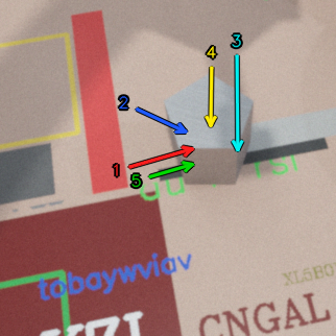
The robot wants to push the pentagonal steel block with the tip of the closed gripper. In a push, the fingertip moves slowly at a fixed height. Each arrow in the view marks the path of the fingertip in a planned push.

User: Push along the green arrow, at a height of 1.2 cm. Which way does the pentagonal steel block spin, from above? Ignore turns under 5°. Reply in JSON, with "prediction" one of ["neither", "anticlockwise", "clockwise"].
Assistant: {"prediction": "anticlockwise"}

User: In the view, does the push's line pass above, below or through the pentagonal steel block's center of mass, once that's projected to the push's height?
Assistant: Below it

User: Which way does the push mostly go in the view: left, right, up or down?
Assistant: right
